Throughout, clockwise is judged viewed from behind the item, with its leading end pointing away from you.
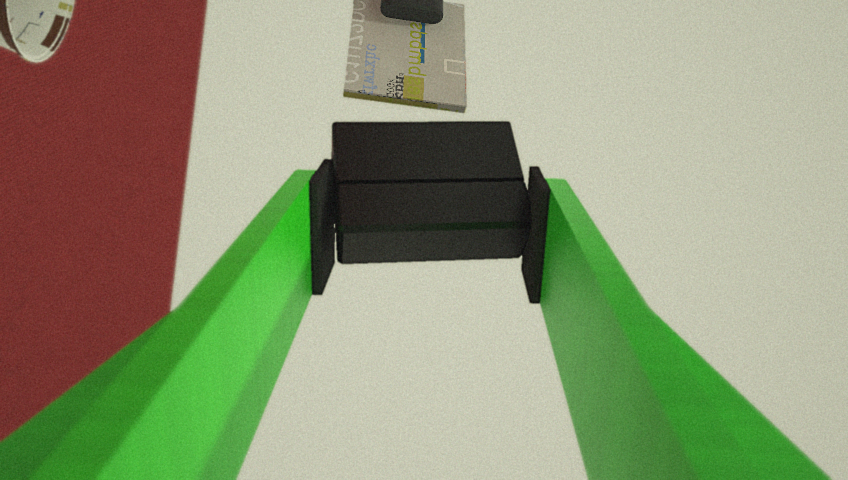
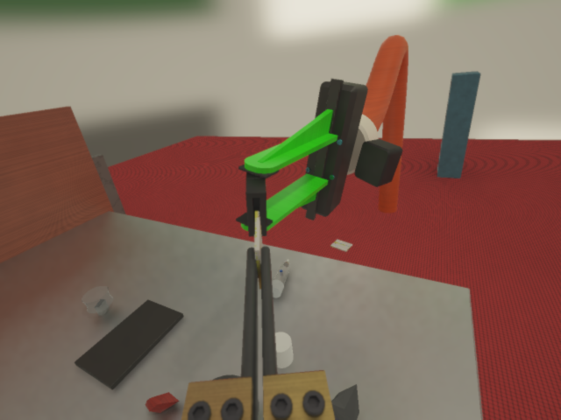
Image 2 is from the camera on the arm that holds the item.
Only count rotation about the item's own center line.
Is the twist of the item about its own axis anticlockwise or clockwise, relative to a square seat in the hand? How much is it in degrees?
0.0°
